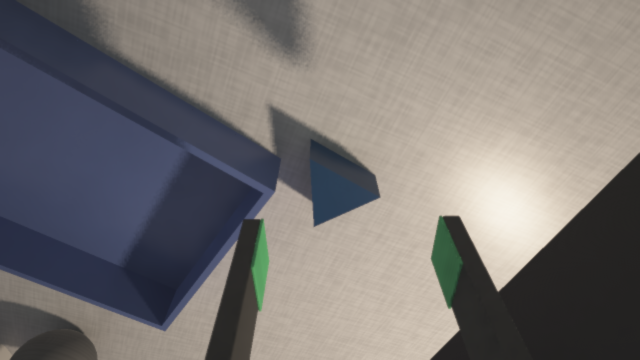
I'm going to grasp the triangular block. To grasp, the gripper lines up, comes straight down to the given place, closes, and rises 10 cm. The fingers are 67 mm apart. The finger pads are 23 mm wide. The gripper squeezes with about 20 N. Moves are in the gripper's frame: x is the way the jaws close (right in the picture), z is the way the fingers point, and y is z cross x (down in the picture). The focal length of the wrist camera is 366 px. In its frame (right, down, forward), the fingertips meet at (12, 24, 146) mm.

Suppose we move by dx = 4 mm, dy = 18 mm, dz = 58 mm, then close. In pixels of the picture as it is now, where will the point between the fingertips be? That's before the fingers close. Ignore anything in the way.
(349, 192)

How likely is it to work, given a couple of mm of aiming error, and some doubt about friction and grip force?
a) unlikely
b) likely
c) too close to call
b
